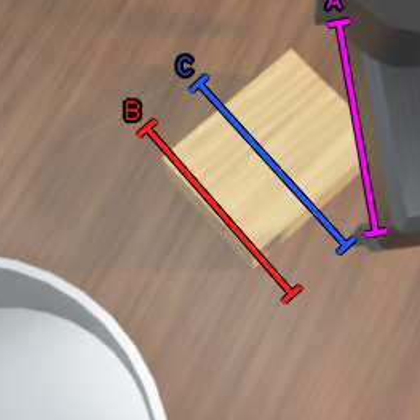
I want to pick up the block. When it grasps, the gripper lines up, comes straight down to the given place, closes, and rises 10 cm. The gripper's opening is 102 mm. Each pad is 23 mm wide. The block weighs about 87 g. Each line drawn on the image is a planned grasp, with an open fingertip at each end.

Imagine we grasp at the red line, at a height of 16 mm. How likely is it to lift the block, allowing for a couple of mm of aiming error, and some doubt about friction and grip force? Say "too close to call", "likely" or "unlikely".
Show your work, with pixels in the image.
Open fingertips: [146, 128] and [291, 294]
Way in: clear.
The fingers overlap it by 15 mm from their tips.
Width at the pads: 59 mm
Once gripped, the pads press on it head-on.
Weight: about 87 g
Center of mass: [271, 160], 34 mm horizontally from the middle of where it's gripped
The pads can hold that.
Answer: likely
